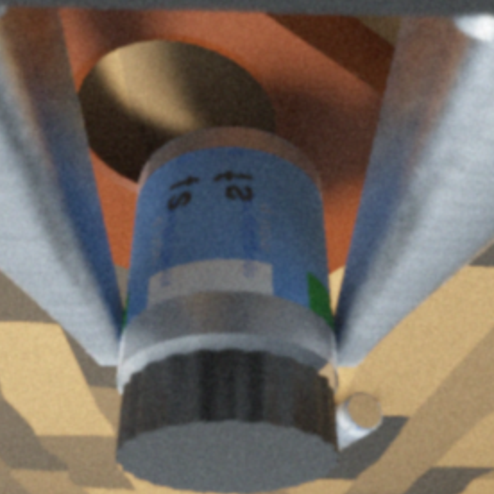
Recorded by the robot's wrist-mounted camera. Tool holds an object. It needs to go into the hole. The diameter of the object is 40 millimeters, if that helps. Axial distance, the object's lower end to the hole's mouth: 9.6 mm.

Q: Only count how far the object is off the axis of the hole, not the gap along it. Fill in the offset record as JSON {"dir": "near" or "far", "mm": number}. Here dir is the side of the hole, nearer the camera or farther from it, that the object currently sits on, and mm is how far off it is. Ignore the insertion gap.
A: {"dir": "far", "mm": 7}
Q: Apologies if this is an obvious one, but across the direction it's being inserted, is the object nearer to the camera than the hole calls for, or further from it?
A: further
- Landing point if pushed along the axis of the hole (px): (231, 159)
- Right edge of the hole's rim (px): (275, 141)
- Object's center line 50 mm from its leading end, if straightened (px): (221, 404)
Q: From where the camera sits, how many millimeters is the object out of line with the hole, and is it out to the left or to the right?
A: 13 mm, to the right
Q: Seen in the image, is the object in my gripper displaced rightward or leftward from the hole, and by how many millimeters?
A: Rightward, 13 mm
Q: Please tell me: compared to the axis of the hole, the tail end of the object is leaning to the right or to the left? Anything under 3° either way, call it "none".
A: none
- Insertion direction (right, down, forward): [0.02, -0.89, 0.45]
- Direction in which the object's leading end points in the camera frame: [-0.01, -0.87, 0.50]
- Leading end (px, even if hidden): (230, 192)
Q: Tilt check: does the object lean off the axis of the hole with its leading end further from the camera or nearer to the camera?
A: Further
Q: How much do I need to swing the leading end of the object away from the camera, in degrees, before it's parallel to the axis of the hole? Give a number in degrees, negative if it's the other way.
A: -3
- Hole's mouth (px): (177, 131)
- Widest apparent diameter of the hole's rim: 203 px
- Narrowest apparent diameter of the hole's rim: 150 px
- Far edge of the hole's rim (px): (176, 196)
